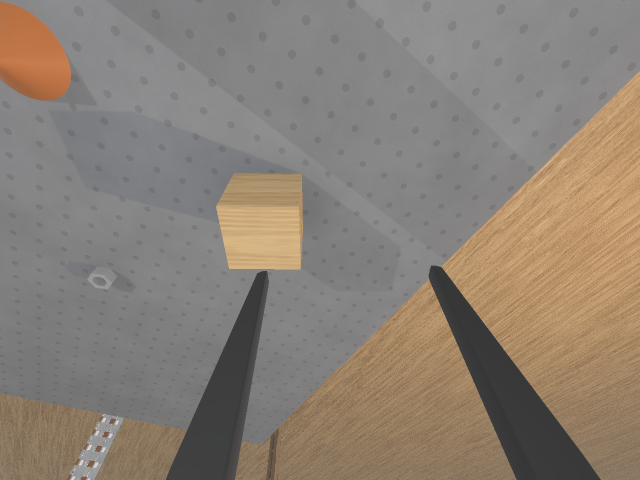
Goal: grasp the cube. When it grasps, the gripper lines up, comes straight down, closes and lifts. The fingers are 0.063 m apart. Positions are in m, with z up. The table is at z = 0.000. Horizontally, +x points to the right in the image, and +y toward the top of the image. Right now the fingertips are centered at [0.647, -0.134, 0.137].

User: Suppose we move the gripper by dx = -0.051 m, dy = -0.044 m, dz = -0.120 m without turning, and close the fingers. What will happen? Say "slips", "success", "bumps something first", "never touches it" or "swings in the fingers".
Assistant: success
